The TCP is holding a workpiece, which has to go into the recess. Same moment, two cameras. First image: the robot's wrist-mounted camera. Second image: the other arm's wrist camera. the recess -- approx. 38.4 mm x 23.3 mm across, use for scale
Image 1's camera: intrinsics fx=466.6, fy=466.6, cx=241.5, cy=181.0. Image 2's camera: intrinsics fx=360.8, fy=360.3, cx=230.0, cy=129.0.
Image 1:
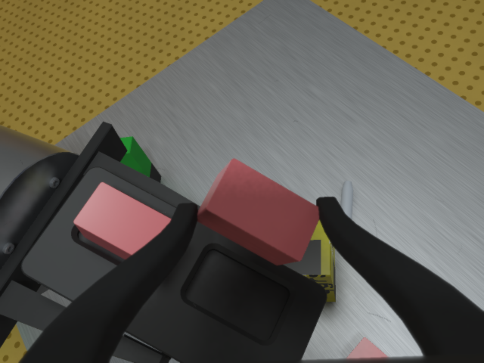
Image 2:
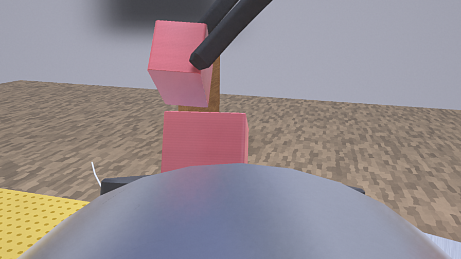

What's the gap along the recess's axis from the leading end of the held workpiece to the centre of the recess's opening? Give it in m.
0.0323 m

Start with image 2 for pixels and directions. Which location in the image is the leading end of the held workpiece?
(180, 90)

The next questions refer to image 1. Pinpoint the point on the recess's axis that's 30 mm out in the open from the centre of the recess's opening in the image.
(249, 279)

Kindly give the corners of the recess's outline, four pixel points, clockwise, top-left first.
(210, 245), (293, 289), (268, 343), (182, 295)

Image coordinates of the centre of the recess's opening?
(238, 292)

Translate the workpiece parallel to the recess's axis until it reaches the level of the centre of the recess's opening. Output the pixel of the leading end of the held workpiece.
(237, 241)

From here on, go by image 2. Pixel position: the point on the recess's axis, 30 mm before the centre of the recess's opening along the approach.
(228, 102)

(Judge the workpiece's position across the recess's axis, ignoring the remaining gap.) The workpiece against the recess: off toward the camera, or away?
toward the camera

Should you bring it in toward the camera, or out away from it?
Out away from it

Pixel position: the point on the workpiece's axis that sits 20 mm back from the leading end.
(187, 46)

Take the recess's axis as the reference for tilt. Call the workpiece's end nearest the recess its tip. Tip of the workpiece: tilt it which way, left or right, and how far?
4° to the right

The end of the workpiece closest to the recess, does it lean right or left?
It leans left.

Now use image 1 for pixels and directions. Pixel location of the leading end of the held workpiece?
(248, 219)

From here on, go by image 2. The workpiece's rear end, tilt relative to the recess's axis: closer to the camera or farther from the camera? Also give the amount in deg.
farther, 11 degrees

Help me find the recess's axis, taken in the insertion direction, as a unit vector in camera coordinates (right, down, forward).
[-0.04, 0.99, -0.10]

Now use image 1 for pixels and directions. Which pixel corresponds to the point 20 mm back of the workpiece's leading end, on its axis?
(266, 209)

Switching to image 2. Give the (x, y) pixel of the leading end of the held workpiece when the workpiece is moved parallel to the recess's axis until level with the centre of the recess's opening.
(176, 172)

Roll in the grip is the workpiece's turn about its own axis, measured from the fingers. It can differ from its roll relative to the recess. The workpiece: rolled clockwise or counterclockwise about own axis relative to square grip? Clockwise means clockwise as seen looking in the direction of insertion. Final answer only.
clockwise

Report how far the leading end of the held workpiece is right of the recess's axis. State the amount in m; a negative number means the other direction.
-0.0196

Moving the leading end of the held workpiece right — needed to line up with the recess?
yes

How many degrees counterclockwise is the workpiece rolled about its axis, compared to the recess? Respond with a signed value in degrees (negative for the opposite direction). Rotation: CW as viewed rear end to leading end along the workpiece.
2

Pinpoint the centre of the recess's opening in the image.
(225, 174)
